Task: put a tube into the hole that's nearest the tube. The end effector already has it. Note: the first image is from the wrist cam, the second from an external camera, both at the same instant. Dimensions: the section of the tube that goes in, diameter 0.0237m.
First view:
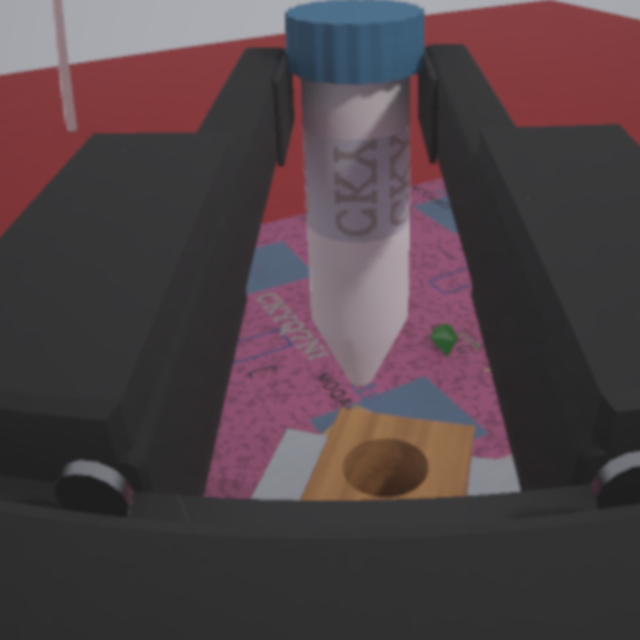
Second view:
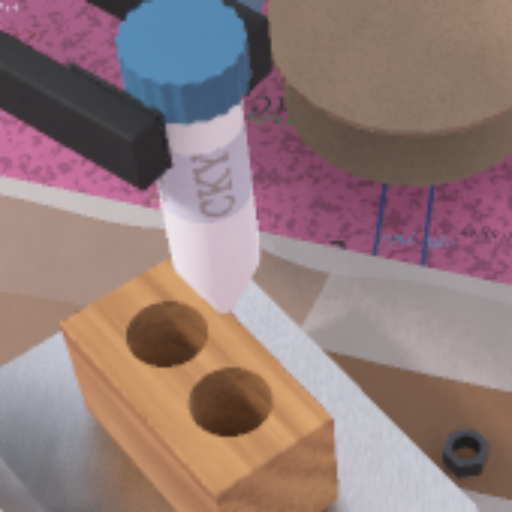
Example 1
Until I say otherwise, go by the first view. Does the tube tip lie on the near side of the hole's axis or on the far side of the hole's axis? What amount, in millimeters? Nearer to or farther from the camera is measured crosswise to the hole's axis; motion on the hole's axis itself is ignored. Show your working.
The first view: leading end at (360, 378), hole at (385, 466)
The second view: leading end at (224, 304), hole at (230, 401)
Let g be the gap along the axis, d the offset away from the first view's camera, and s the offset to the right in the first view
s ≈ -6.8 mm
In the first view it looks 23.4 mm out along the axis: 0.7 g + 0.72 d + 0.02 s = 23.4
In the second view it looks 26.9 mm out along the axis: 0.58 g - 0.61 d - 0.55 s = 26.9
Solving: g = 36.7 mm, d = -3.0 mm
So: 3.0 mm to the near side

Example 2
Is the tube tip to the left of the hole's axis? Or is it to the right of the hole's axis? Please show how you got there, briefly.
Leading end at (360, 378), hole at (385, 466)
Gap along the axis ≈ 36.9 mm
Pushed straight in, it lands at (362, 474)
Its miss has a component of 23.5 px left
Scale that way ≈ 3.47 px/mm
Offset = 23.5 / 3.47 = 6.8 mm
So: Left
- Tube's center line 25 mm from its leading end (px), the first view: (359, 299)
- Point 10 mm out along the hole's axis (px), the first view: (385, 443)
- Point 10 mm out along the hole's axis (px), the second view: (227, 382)
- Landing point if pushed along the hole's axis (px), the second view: (237, 381)
